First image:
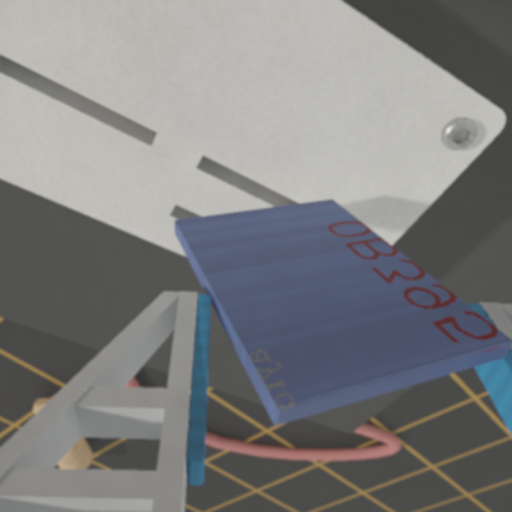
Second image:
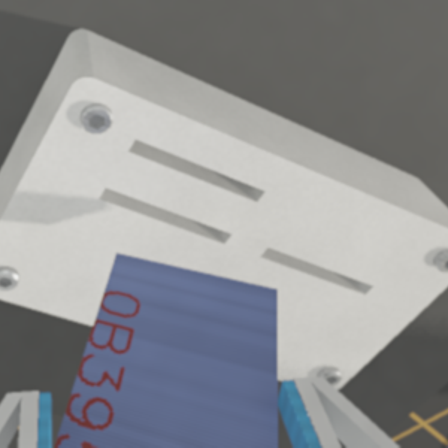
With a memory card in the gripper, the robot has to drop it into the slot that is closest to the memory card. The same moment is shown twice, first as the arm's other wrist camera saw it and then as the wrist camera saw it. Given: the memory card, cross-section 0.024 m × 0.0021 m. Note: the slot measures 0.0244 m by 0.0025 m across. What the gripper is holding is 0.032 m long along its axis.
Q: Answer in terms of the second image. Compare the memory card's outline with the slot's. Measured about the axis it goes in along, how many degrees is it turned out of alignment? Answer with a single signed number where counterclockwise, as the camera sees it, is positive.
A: +26 degrees
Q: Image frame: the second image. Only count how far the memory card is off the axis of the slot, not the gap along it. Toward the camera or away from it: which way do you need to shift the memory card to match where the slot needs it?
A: Toward
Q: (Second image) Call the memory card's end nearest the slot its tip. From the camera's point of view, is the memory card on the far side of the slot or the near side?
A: The far side
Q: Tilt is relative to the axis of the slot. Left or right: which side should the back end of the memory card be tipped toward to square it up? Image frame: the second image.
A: Right
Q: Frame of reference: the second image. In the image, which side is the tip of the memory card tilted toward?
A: Right
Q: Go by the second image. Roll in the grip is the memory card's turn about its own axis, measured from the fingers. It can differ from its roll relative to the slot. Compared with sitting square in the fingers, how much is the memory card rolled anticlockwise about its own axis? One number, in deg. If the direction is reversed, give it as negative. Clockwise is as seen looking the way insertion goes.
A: 1
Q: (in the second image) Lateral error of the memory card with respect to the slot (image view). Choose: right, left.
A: Right
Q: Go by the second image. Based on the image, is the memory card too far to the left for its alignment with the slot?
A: No
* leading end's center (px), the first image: (256, 214)
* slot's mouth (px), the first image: (266, 194)
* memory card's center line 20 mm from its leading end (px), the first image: (330, 298)
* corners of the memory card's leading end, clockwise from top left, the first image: (174, 219), (331, 198), (329, 211), (174, 233)
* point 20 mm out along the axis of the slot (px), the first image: (277, 273)
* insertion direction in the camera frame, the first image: [0.00, -0.60, 0.80]
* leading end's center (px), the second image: (193, 273)
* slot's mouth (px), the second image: (167, 217)
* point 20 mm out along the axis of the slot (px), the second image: (195, 318)
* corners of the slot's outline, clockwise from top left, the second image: (105, 187), (232, 234), (224, 244), (98, 198)
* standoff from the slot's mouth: 1.01 cm
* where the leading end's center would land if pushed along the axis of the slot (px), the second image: (179, 227)
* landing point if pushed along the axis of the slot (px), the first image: (253, 181)
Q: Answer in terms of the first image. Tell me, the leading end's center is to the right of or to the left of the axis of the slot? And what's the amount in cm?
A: 0.18 cm left
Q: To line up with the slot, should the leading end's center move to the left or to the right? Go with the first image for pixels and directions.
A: right
